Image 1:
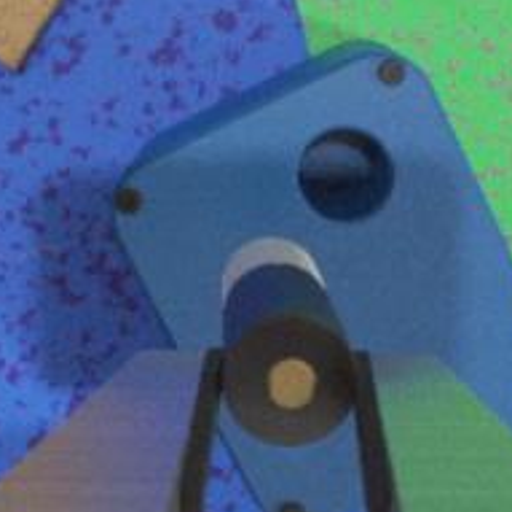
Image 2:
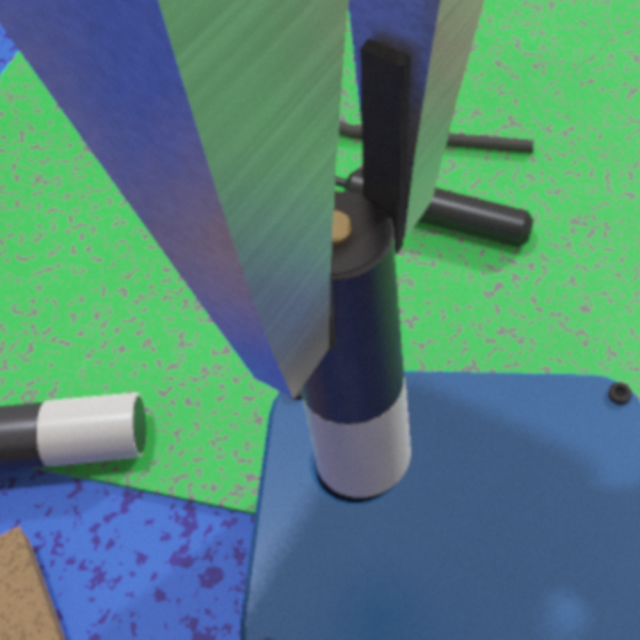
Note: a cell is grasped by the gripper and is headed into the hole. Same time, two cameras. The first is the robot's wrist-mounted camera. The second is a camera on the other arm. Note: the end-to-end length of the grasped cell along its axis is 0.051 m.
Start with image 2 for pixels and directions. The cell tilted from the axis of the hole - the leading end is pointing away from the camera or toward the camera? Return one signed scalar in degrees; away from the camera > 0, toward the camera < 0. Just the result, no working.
-4
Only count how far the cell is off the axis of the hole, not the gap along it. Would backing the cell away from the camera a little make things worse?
No
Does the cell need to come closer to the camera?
No.
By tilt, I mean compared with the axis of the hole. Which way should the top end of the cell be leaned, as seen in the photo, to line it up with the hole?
Right
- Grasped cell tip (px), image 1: (270, 285)
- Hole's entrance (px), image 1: (343, 175)
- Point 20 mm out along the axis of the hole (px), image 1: (352, 197)
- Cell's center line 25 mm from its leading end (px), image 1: (279, 325)
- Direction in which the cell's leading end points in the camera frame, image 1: [-0.05, -0.09, 0.99]
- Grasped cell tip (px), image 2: (363, 455)
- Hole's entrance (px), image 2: (356, 460)
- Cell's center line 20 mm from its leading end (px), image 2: (352, 380)
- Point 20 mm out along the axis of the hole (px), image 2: (352, 408)
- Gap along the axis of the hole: 0.0344 m
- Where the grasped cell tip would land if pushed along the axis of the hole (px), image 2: (370, 544)
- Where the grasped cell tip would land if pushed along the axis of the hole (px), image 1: (269, 234)
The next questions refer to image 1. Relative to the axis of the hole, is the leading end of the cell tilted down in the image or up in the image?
Down
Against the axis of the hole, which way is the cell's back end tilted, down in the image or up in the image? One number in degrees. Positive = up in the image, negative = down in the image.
4
